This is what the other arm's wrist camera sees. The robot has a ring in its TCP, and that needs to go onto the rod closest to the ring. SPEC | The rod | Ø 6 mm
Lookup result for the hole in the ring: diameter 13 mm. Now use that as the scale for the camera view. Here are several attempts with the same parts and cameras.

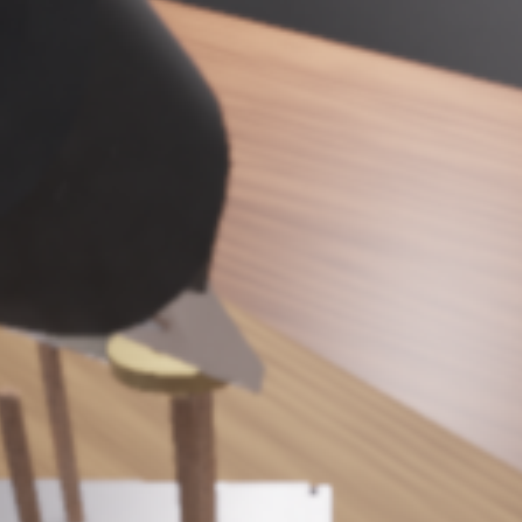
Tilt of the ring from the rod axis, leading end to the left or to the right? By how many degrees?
0°
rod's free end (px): (181, 395)

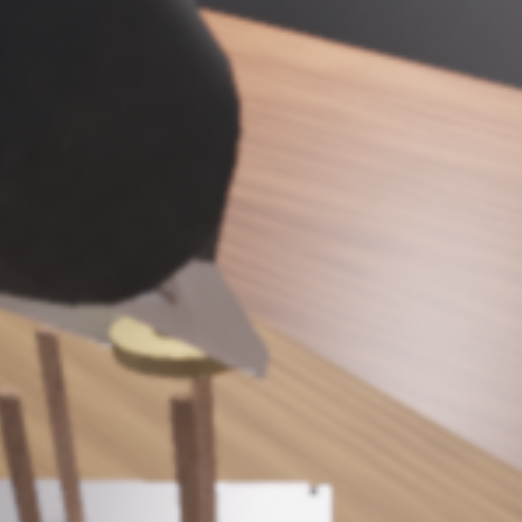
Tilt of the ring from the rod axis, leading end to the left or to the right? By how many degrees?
0°
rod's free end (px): (181, 395)

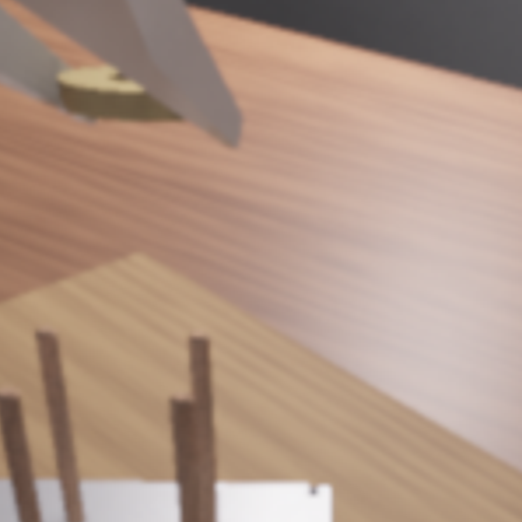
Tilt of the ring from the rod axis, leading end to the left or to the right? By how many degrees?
0°
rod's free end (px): (181, 395)

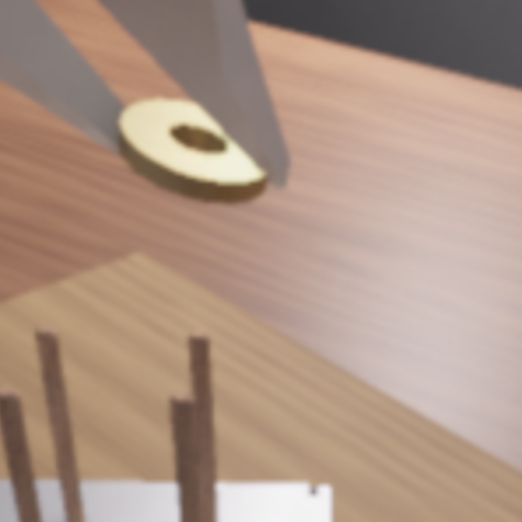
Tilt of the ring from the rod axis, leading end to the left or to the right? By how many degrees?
12° left
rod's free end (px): (181, 395)
